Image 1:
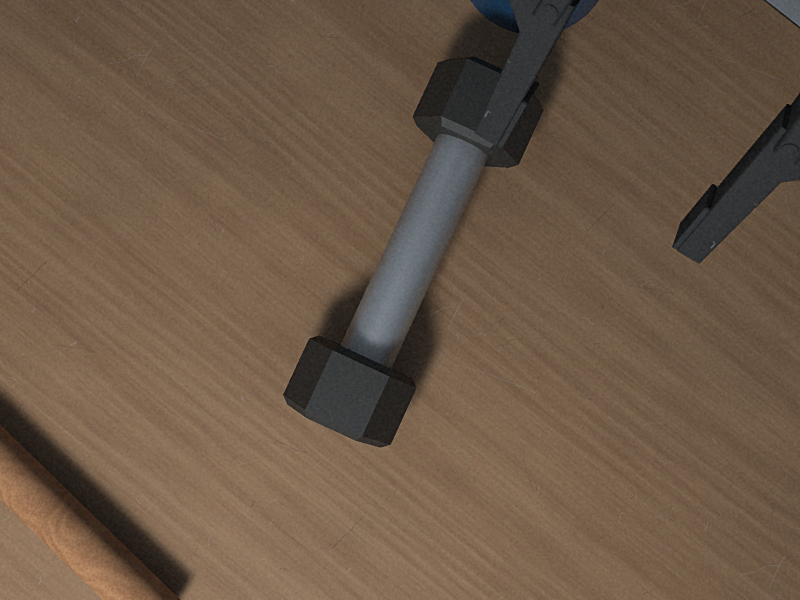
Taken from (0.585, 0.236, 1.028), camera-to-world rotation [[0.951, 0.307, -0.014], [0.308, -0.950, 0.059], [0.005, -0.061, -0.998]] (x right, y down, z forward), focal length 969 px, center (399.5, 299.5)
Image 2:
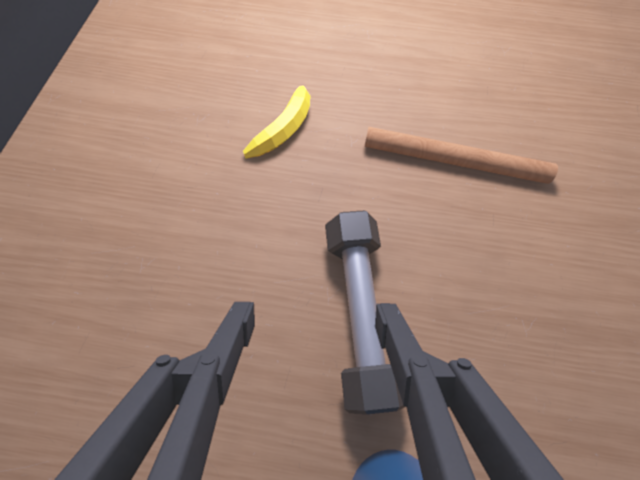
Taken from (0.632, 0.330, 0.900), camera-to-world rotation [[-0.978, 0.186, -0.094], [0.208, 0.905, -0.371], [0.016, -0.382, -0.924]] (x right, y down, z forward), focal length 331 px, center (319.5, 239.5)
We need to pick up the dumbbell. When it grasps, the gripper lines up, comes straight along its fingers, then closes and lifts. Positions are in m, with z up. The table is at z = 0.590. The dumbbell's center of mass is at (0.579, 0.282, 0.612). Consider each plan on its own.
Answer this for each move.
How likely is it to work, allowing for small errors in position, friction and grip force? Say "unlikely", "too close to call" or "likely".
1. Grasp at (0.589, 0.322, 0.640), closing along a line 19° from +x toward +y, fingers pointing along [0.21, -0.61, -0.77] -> unlikely
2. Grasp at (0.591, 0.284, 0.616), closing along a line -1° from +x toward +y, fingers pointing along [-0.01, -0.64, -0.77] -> too close to call
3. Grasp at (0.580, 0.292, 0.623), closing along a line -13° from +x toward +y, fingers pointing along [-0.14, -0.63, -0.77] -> unlikely
